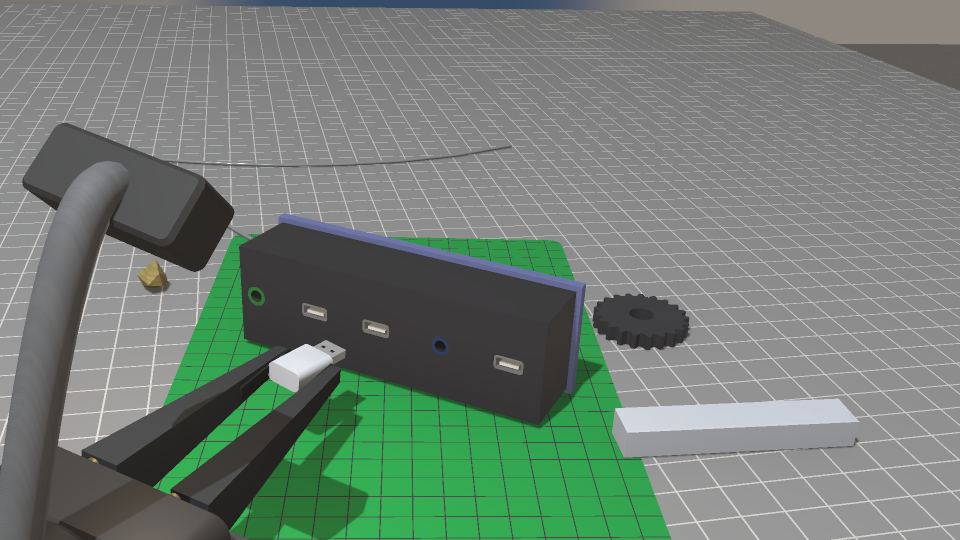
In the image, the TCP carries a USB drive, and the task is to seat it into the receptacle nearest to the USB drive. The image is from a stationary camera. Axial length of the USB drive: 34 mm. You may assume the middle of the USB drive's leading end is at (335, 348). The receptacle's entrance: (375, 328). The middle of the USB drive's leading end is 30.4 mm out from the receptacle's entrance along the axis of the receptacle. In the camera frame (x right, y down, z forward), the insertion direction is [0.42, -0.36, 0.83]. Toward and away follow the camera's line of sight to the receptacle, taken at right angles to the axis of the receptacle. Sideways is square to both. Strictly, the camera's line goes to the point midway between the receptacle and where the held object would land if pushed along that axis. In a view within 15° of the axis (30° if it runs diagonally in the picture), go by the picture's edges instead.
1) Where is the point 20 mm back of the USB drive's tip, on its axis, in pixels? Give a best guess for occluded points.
(306, 364)

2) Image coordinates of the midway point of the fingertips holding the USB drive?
(310, 362)

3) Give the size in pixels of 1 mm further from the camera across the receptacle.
1.6

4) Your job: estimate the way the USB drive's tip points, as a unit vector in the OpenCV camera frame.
[0.54, -0.29, 0.79]

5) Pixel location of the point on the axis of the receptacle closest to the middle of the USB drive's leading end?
(342, 355)

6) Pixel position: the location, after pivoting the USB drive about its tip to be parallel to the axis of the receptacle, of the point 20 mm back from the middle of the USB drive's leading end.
(311, 368)

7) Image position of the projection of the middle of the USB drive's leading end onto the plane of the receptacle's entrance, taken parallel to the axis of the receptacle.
(369, 322)

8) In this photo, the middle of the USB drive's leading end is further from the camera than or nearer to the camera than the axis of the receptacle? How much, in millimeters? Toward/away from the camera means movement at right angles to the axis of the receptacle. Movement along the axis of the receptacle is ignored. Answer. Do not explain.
further, 0.4 mm

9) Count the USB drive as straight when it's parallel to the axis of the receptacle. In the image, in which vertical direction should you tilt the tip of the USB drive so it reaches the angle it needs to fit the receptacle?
Up

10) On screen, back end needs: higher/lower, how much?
Lower, 7°

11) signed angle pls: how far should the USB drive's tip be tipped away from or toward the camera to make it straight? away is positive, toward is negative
+4°

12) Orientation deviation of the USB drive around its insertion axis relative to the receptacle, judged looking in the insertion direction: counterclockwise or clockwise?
clockwise

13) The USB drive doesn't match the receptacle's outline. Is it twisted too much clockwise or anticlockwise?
clockwise
